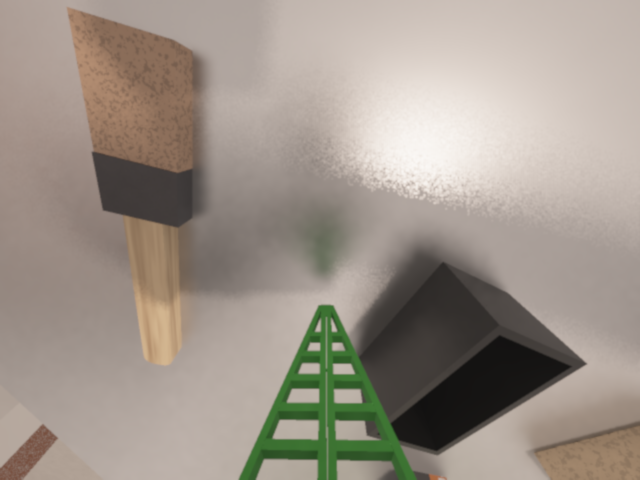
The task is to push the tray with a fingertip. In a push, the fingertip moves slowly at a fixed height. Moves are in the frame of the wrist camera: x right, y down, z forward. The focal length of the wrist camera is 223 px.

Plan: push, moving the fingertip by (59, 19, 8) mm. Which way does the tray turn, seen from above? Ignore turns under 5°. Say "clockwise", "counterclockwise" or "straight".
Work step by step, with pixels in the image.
The push goes from (325, 307) to (425, 335).
In the image, it goes mostly right.
The center of mass is at (437, 355). Projected to the push's height, it's at (434, 349).
The push's line passes above the center of mass.
Pushing right, above the center of mass, turns it clockwise.
Answer: clockwise
